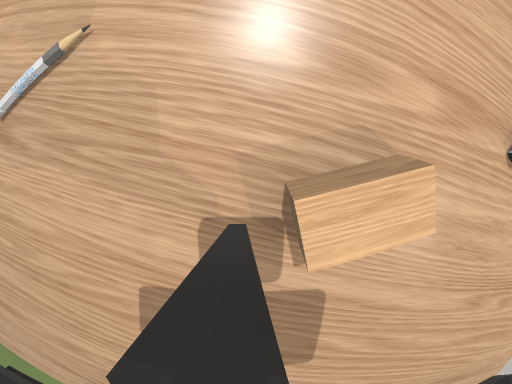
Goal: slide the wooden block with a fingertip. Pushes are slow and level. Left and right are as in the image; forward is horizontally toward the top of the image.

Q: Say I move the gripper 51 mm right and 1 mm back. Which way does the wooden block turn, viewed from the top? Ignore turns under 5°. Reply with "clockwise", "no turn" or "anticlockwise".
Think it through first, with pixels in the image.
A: The push goes from (238, 235) to (335, 235).
In the image, it goes mostly right.
The center of mass is at (361, 207).
The push's line passes below the center of mass.
Pushing right, below the center of mass, turns it counterclockwise.
Answer: anticlockwise
